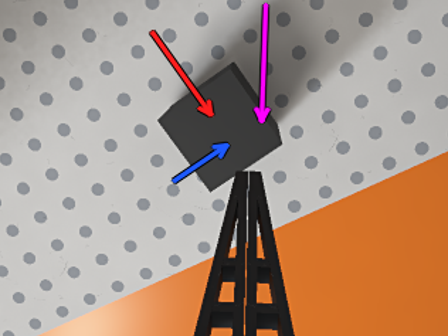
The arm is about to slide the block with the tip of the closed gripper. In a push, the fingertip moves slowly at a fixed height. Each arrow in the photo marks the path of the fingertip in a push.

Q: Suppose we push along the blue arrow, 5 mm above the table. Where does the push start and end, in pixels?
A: From (174, 180) to (226, 145)

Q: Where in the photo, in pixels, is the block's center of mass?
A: (222, 122)

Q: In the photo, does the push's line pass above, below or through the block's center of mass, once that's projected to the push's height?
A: Below it

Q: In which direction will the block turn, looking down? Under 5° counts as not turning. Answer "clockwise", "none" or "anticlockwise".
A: anticlockwise
